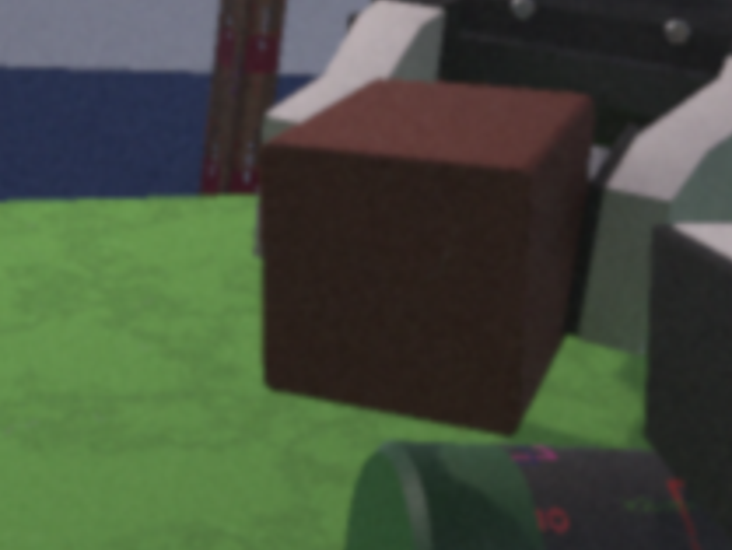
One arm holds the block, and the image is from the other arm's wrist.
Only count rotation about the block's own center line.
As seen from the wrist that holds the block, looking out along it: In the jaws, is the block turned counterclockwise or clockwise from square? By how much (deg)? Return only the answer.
Clockwise, 6 degrees
